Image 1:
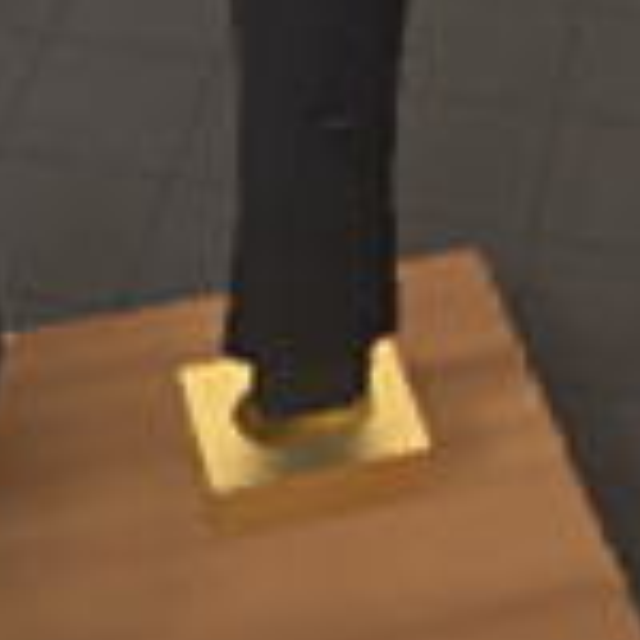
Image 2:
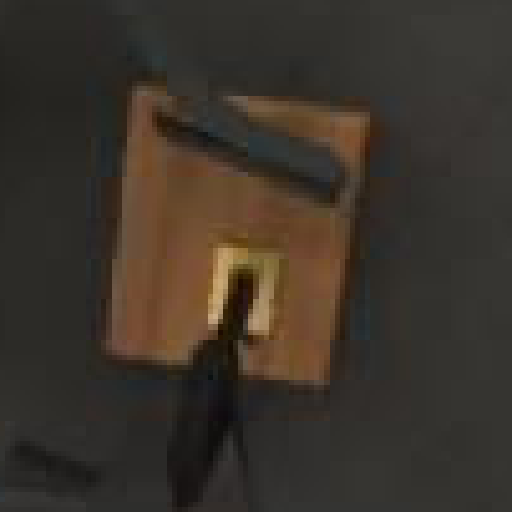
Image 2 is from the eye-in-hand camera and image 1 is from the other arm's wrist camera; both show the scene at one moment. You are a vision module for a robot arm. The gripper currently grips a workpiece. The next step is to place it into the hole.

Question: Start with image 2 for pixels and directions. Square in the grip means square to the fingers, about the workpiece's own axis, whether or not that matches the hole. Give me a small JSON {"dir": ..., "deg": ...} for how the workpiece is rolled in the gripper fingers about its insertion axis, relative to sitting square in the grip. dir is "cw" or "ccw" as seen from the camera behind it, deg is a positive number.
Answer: {"dir": "cw", "deg": 7}
